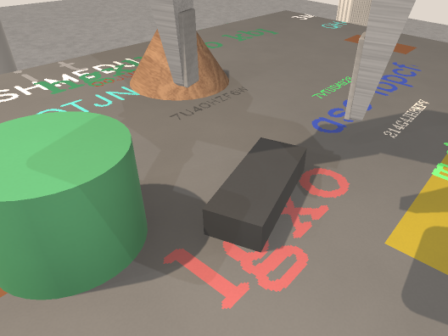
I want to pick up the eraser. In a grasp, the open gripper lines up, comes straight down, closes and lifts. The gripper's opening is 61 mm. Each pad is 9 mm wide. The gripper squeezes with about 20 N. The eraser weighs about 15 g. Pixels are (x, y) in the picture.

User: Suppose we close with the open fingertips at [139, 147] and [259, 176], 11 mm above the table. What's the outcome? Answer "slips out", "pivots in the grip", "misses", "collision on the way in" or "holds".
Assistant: collision on the way in
